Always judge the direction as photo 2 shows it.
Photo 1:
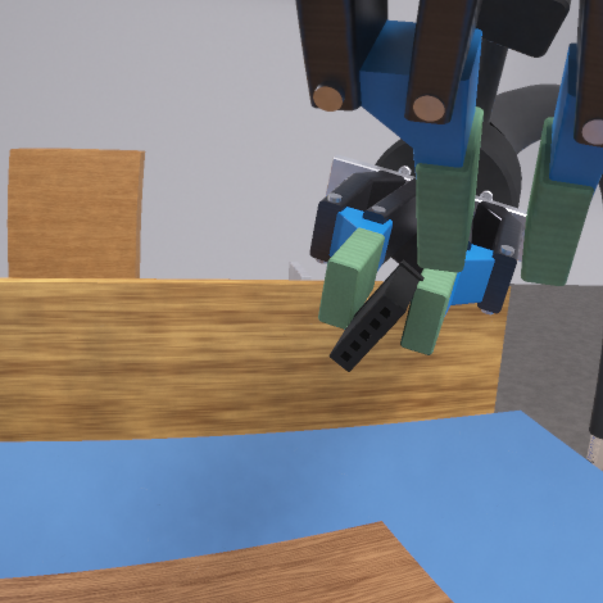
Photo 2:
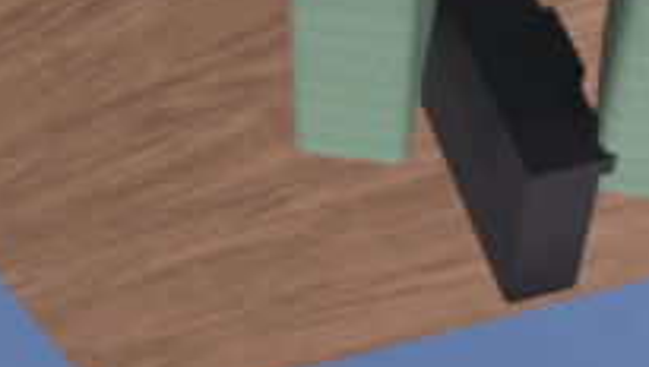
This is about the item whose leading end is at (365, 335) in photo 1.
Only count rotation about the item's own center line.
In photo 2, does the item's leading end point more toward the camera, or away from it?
away
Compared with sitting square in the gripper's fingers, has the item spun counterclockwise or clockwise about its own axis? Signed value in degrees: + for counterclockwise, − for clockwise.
26
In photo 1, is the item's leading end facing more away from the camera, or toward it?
toward
